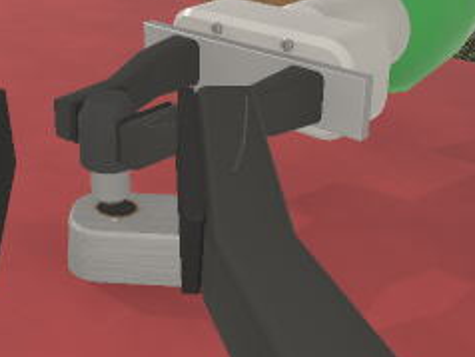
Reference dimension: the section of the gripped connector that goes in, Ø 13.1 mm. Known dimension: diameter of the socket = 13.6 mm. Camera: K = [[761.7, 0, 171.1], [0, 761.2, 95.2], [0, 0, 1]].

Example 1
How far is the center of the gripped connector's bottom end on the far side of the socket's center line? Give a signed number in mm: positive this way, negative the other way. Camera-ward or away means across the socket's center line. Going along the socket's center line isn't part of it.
1
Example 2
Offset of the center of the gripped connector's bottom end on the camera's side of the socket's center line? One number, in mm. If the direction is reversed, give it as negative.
-1
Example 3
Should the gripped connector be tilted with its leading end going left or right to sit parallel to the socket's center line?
left
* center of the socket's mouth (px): (116, 207)
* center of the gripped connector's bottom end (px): (111, 197)
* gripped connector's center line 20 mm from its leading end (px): (109, 143)
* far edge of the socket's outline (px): (117, 198)
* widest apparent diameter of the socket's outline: 40 px
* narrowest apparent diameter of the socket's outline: 18 px
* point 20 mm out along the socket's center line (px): (118, 152)
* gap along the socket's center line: 3 mm
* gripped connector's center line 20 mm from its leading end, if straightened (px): (112, 142)
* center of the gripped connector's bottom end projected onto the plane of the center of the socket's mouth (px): (111, 206)
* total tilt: 4 degrees
